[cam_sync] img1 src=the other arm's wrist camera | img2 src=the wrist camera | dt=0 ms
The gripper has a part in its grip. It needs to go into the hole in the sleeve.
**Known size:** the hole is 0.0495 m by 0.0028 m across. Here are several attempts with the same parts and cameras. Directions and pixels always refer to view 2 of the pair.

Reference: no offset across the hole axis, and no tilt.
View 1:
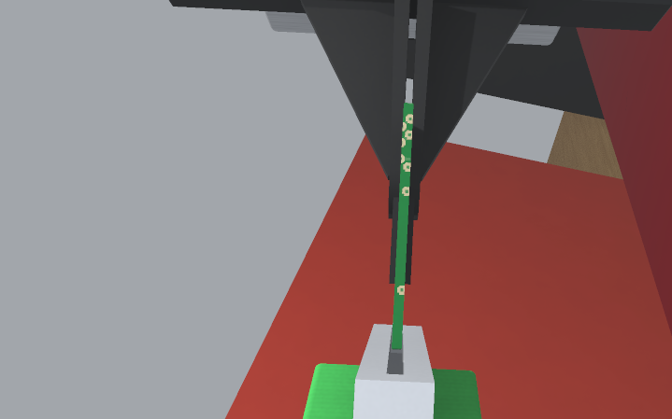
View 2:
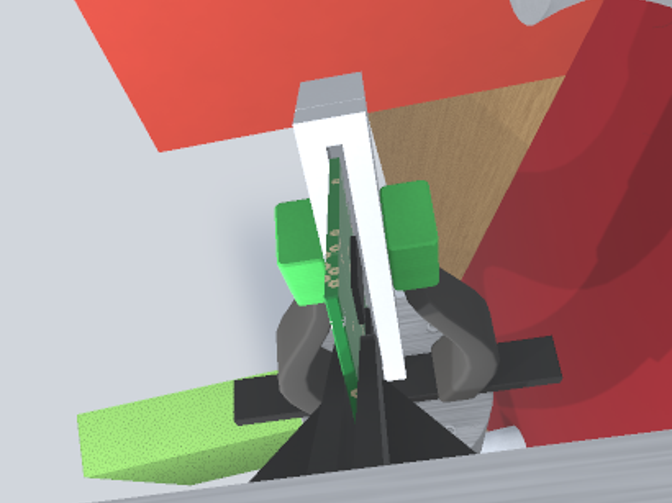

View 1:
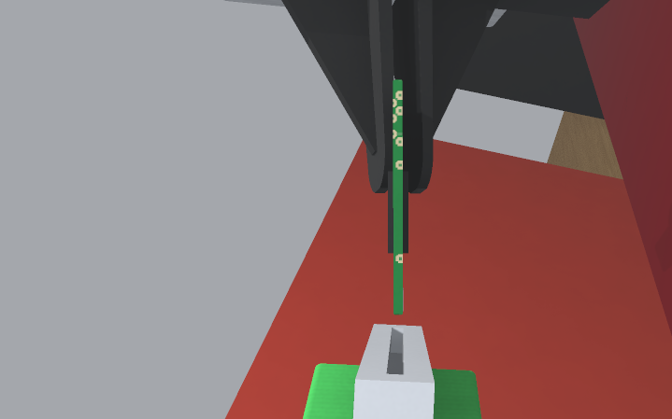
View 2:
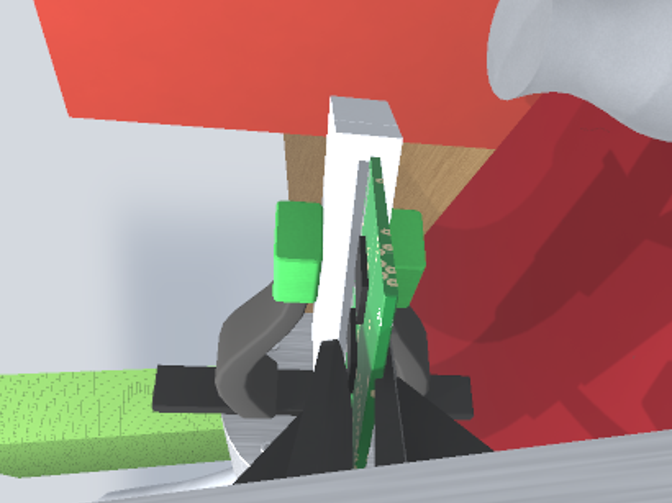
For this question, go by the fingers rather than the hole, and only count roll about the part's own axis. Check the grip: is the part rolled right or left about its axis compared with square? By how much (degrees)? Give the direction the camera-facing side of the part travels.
16° right
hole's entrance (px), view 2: (352, 279)
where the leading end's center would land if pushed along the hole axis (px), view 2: (354, 257)
